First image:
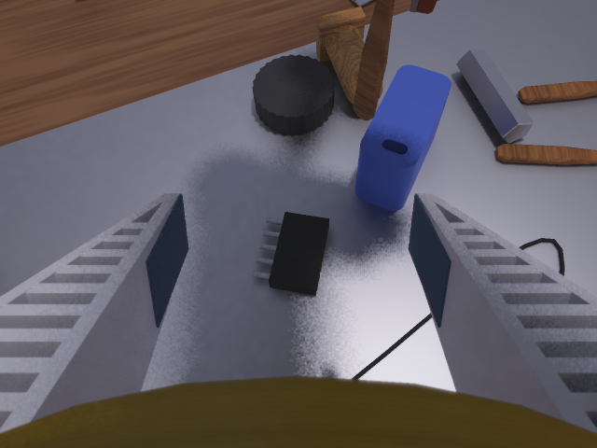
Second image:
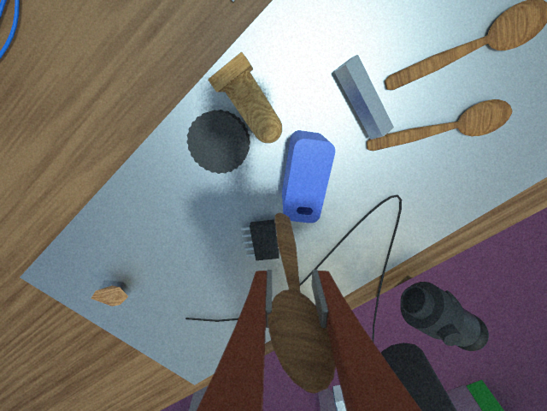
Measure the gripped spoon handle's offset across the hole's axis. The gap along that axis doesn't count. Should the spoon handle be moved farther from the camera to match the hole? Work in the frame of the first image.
No
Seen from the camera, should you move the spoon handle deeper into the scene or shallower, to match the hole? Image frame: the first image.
Shallower
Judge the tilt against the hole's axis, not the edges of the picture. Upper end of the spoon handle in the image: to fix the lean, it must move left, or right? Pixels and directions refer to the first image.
left
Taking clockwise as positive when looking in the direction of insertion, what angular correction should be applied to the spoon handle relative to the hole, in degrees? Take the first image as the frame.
-16°
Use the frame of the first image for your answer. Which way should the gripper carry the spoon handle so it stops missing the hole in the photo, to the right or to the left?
It should carry it to the right.
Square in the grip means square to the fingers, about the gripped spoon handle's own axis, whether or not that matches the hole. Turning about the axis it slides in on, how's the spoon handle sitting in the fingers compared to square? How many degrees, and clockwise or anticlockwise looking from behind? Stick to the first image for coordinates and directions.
24 degrees clockwise
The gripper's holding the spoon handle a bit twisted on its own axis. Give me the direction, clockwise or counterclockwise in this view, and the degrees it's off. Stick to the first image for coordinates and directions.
Clockwise, 24°
